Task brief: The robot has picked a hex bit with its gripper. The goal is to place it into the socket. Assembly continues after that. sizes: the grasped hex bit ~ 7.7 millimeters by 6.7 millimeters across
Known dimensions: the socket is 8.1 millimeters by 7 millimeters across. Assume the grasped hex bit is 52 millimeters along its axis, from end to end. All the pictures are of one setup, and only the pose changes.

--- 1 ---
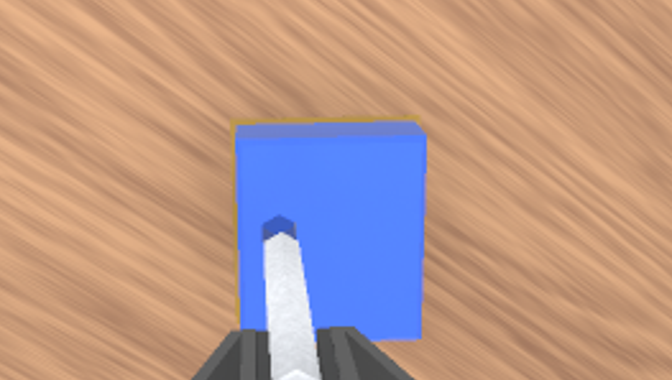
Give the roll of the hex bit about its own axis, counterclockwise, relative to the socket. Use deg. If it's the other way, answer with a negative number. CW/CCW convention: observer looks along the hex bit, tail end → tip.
0
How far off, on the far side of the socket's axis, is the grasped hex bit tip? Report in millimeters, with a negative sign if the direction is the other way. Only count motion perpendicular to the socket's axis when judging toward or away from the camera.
0
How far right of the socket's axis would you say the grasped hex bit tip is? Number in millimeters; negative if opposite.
0
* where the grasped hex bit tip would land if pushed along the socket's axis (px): (279, 233)

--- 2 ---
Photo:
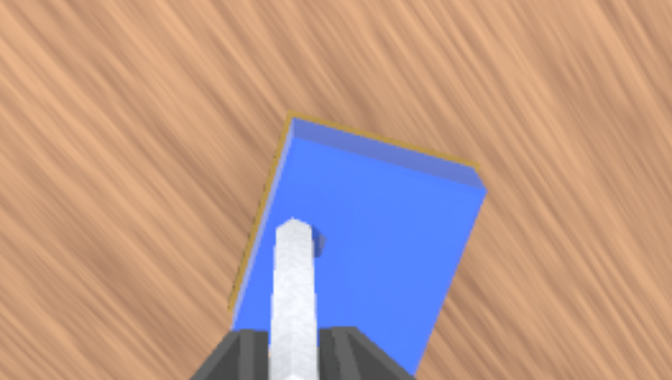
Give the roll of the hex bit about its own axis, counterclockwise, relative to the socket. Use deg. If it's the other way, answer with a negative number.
22
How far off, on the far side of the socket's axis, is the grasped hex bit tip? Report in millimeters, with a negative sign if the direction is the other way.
-2
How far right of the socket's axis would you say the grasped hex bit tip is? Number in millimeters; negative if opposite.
-2
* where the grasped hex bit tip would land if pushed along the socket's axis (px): (294, 235)

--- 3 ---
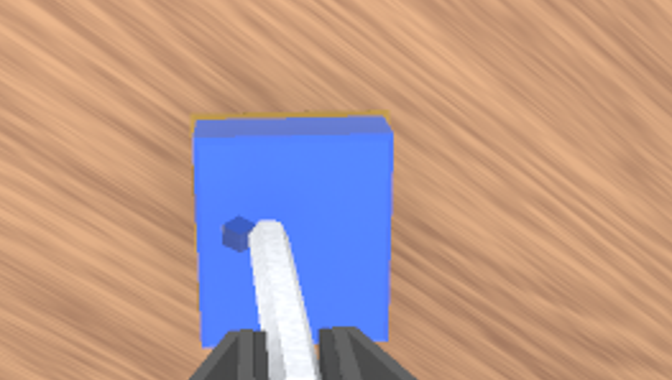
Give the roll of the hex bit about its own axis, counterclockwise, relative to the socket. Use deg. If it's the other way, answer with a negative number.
24
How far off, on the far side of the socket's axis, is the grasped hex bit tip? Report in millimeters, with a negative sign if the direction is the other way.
-1
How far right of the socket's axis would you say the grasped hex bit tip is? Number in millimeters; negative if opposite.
6
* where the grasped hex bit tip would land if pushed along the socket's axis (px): (267, 228)

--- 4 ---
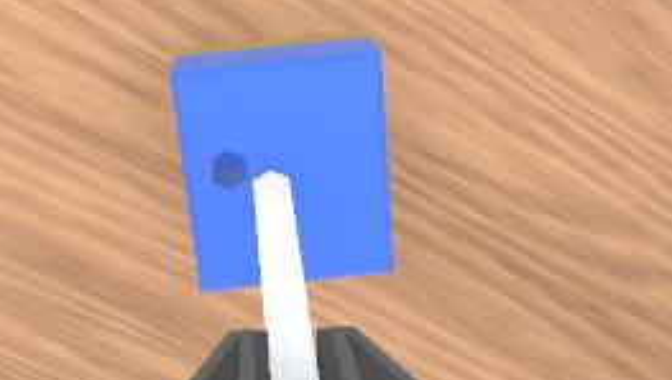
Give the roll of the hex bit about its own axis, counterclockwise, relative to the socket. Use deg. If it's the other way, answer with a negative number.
0
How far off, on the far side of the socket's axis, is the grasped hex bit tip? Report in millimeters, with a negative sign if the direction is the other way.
3
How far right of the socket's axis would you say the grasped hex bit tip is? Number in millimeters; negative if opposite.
8
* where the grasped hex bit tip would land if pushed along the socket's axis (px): (271, 181)

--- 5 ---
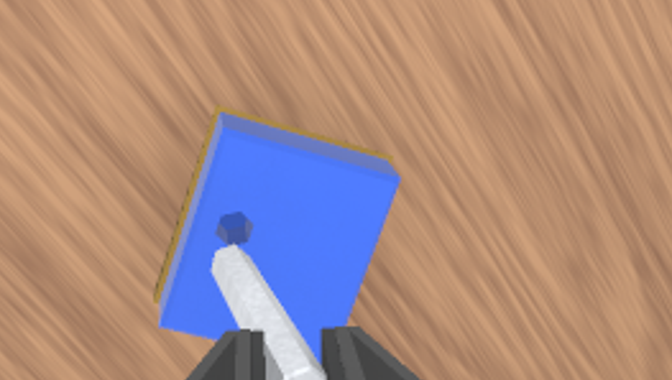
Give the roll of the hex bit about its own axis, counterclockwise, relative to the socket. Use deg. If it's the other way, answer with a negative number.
4
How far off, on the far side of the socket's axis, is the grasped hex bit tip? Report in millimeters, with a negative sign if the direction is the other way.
2
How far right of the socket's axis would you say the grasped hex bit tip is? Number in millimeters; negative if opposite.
-2
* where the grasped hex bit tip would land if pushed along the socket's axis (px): (226, 240)

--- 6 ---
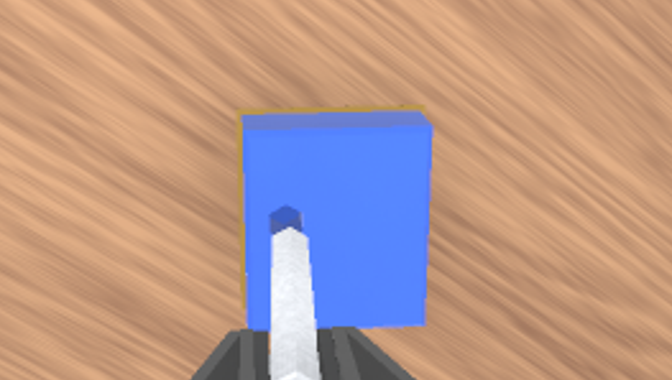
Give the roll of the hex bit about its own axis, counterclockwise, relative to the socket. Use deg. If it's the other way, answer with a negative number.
-4
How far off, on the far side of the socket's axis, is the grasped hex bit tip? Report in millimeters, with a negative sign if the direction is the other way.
0
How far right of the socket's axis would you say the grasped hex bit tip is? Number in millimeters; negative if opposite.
0
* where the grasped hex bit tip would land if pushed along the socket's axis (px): (286, 222)

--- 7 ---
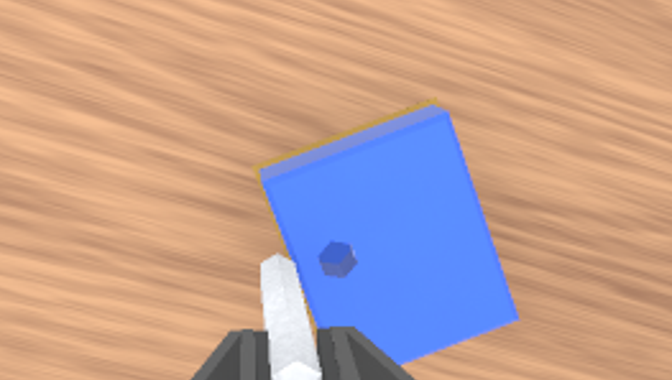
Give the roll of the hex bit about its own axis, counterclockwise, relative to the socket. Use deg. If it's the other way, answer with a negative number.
-19
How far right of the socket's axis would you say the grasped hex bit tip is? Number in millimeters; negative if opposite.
-12
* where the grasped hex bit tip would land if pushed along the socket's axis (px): (277, 271)

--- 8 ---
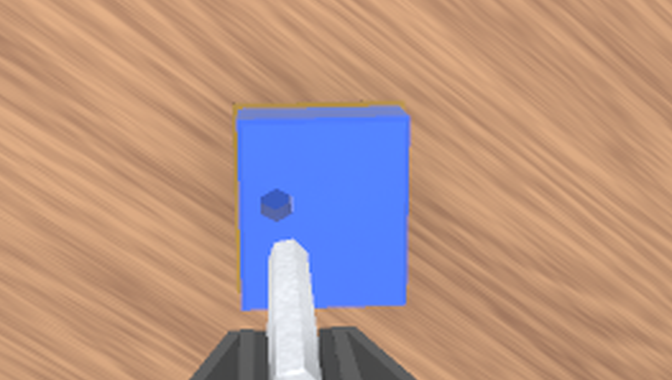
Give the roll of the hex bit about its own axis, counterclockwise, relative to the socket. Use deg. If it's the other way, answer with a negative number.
-19
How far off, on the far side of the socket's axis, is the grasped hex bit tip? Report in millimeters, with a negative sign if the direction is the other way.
2
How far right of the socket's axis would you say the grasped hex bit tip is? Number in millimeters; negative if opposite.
1
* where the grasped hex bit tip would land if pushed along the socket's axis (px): (282, 213)
